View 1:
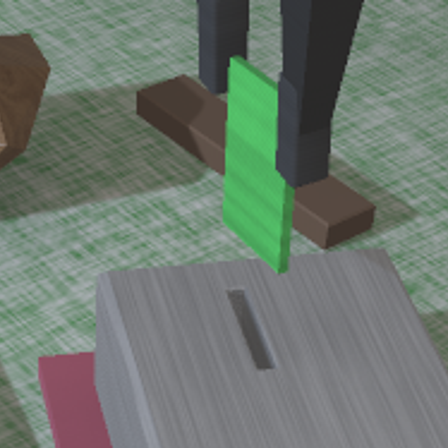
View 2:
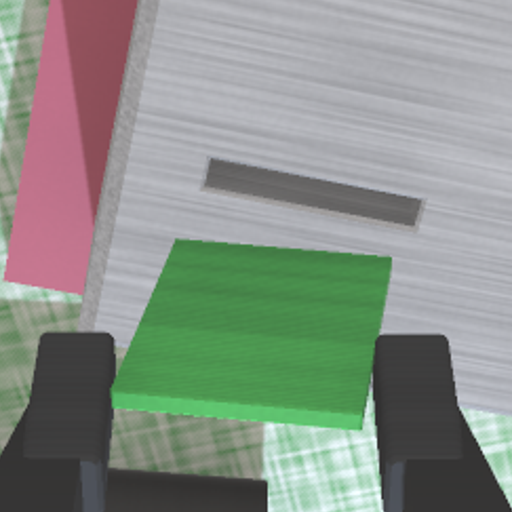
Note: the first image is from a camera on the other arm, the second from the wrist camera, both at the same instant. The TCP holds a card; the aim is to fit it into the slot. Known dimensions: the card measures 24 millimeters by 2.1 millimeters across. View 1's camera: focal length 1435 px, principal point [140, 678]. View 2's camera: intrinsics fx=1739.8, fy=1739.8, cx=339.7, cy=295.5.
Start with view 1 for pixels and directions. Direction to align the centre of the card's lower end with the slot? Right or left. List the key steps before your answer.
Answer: Leading end at [254, 247], slot at [251, 326]
Gap along the axis ≈ 15.9 mm
Pushed straight in, it lands at [246, 314]
Its miss has a component of 6.5 px left
Scale that way ≈ 4.98 px/mm
Offset = 6.5 / 4.98 = 1.3 mm
So: right

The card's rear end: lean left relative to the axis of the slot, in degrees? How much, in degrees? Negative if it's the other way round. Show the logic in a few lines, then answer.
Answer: Leading end at [254, 247]
30 mm back along its center line: [263, 89]
If it were straight, that would be at [271, 101]
The difference has a component of 9.2 px left
At about 5.62 px/mm, that's 9.2 / 5.62 = 1.6 mm
Its rear end leans asin(1.6 / 30) = 3° that way, so its leading end points right
So: 3

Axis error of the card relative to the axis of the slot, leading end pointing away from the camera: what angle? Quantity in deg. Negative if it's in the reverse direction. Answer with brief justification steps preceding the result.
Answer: If it were straight, the card would be seen about 56° from end-on
It's seen about 65° from end-on
Its rear end leans 65 - 56 = 9° away from the camera, so its leading end points toward the camera
So: -9

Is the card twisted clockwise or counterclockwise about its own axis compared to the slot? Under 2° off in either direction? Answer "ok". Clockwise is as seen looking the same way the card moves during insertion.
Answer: counterclockwise

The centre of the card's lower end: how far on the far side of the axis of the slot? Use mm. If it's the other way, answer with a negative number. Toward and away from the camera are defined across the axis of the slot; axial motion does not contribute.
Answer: 3.7

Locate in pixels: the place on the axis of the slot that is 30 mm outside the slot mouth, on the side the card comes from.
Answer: [267, 193]

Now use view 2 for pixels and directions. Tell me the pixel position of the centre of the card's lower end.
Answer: [283, 255]

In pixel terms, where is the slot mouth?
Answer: [313, 194]

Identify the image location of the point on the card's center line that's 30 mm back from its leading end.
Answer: [238, 399]

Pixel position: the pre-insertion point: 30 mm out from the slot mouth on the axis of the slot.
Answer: [322, 328]

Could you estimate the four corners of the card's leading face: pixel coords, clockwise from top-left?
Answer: [176, 237], [392, 255], [391, 272], [176, 254]

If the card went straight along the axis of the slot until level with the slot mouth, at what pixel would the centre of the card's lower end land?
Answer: [281, 188]

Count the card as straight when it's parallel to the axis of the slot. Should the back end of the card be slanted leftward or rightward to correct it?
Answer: It should be slanted rightward.

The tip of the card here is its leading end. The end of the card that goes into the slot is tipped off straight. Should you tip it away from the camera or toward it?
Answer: toward

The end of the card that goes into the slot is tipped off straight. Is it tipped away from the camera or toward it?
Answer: away
